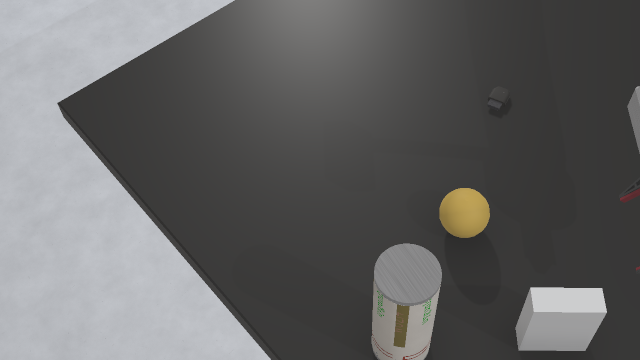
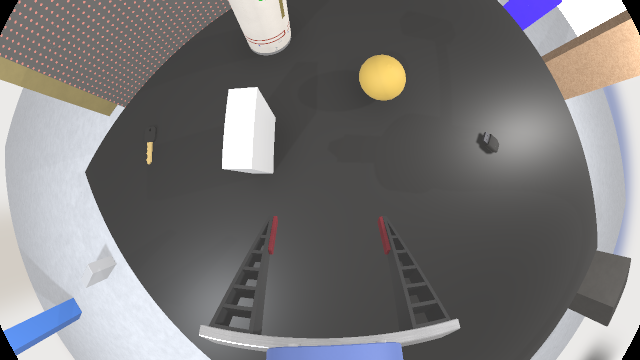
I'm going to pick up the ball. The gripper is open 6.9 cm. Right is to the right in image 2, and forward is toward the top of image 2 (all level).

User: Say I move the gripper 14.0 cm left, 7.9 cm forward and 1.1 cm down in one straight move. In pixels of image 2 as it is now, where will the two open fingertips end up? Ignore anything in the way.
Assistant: (140, 124) and (197, 116)

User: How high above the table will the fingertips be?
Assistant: 6.7 cm

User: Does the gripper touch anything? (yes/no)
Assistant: yes
